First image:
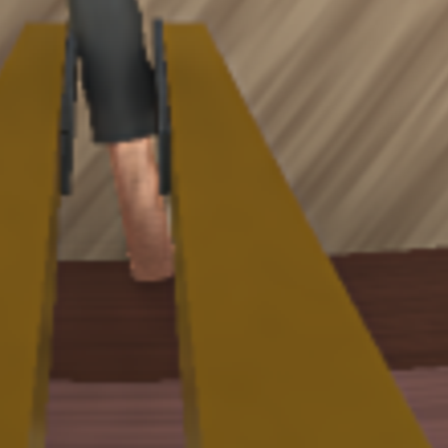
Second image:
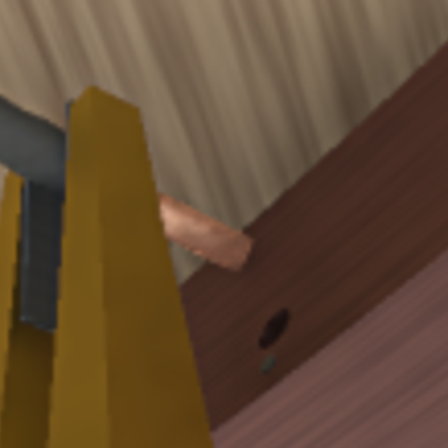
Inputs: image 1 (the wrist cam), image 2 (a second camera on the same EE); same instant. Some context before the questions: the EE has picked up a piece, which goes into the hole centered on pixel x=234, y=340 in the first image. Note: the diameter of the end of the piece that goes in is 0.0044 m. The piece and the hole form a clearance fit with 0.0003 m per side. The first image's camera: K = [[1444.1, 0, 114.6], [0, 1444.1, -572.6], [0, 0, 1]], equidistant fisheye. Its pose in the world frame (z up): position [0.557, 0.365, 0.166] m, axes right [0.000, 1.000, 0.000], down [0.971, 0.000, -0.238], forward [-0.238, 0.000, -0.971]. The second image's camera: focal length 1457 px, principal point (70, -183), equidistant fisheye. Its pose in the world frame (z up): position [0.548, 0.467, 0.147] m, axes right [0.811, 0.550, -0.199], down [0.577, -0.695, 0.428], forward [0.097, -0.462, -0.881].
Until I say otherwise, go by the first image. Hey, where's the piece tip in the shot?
(155, 274)

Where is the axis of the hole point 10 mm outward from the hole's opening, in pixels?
(235, 241)

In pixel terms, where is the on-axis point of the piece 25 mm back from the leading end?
(110, 43)

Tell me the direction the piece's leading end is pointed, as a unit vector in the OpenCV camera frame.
[0.18, 0.94, -0.29]

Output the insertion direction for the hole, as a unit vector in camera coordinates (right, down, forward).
[0.00, 0.97, -0.24]

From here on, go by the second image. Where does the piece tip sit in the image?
(243, 255)

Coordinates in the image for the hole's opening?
(274, 328)

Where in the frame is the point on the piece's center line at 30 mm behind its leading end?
(12, 136)

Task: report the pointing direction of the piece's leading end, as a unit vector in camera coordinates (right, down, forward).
[0.88, 0.47, -0.04]

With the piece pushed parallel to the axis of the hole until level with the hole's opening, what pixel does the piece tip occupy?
(251, 259)

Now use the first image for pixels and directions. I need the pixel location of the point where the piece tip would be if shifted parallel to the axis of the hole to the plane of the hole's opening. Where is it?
(155, 284)

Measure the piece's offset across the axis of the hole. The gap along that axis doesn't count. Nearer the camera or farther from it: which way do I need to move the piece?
Nearer the camera.

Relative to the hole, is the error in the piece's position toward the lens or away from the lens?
Away from the lens

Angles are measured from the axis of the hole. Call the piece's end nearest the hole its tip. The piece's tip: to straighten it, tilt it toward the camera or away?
Away, by 3.0°.

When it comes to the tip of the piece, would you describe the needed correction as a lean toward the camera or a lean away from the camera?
Away

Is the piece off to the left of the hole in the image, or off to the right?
It's off to the left.

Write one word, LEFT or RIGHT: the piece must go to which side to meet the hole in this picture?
RIGHT

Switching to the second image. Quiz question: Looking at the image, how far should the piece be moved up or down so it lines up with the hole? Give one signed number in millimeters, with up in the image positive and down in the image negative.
-5.1 mm

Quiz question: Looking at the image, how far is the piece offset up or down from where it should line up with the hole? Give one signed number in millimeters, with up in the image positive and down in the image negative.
+5.1 mm

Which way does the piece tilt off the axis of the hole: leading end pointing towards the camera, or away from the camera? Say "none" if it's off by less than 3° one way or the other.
Towards

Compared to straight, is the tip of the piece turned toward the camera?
Yes
